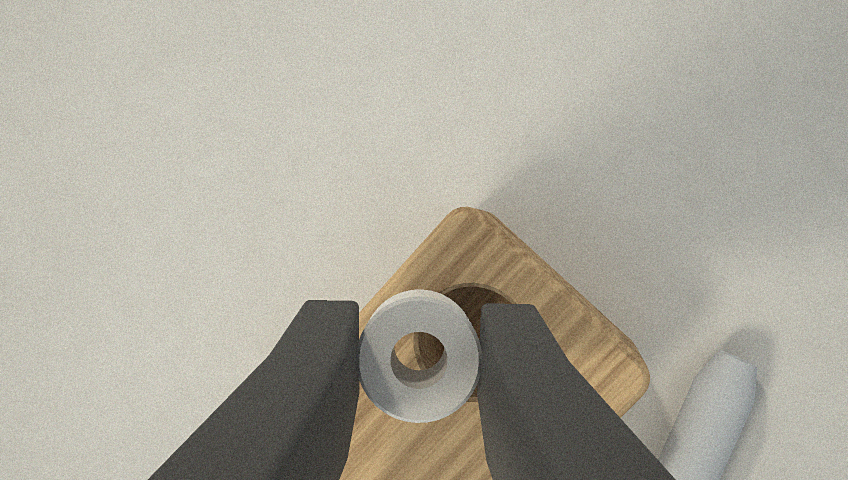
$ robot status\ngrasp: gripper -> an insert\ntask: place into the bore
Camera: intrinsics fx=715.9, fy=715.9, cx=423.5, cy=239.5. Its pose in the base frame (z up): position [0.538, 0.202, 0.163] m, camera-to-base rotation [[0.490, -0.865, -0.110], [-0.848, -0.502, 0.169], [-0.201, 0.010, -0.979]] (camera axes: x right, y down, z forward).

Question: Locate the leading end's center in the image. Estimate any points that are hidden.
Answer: (419, 345)
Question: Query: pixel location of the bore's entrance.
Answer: (471, 342)
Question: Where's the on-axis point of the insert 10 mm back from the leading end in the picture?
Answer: (419, 354)
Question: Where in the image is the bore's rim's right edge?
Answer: (527, 344)
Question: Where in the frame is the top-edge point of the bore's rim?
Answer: (471, 286)
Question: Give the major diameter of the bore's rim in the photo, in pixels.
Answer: 112
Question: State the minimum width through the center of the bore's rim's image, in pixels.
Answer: 108
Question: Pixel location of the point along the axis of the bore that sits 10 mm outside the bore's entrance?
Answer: (464, 350)
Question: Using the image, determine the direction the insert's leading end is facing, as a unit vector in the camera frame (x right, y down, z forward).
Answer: [0.00, 0.00, 1.00]
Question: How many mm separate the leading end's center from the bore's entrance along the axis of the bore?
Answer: Can't tell exactly when looking along the axis: about 2 to 17 mm. A side view would settle it.
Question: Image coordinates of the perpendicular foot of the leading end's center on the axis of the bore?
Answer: (465, 348)
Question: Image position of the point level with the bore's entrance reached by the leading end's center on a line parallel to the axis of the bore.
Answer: (427, 339)
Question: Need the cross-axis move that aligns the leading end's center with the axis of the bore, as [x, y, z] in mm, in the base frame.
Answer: [4.0, -7.7, 0.0]
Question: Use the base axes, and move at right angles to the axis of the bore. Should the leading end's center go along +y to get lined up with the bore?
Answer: no
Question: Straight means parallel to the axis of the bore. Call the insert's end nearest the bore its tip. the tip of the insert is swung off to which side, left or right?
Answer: left
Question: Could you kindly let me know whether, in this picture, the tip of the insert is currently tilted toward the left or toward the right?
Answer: The tip is tilted toward the left.
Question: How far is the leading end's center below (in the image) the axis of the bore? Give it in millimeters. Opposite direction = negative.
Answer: 0
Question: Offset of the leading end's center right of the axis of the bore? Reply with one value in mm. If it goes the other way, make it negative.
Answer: -9
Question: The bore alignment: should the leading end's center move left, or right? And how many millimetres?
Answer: 9 mm right
